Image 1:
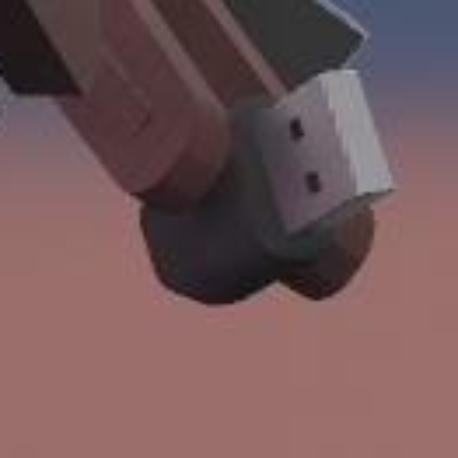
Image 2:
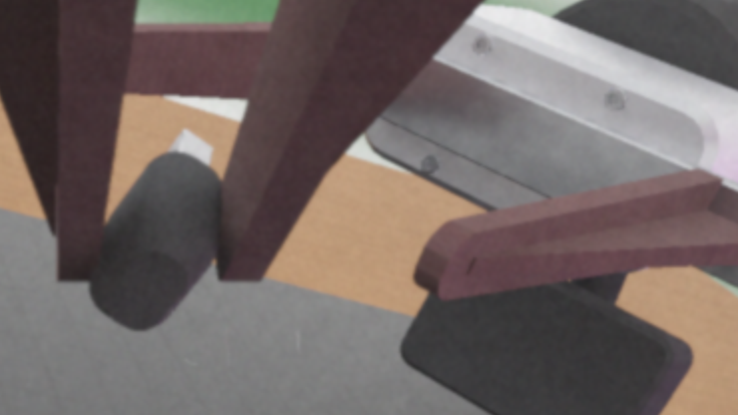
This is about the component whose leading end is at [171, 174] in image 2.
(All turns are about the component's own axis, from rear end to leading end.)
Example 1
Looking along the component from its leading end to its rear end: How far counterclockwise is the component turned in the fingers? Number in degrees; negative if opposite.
+32
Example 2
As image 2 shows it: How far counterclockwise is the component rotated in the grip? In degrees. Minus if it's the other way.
-32
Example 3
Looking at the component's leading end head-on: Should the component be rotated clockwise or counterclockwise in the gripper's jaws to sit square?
Clockwise
